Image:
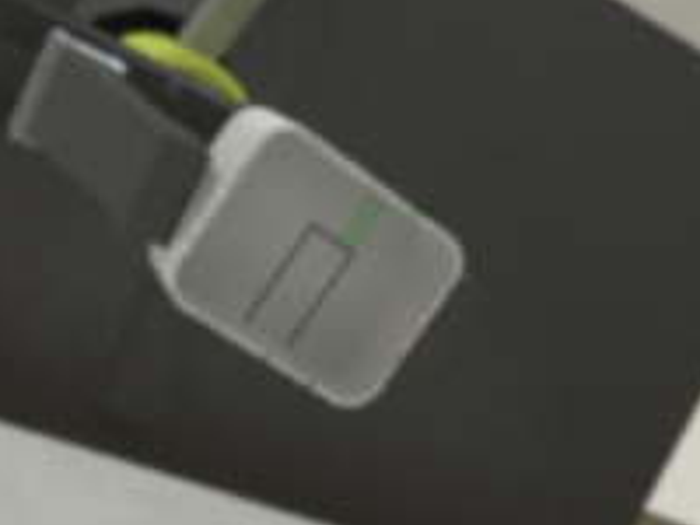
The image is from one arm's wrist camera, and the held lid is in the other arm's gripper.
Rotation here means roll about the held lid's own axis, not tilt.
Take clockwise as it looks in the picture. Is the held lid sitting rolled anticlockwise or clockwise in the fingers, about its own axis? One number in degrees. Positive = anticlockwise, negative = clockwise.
-9
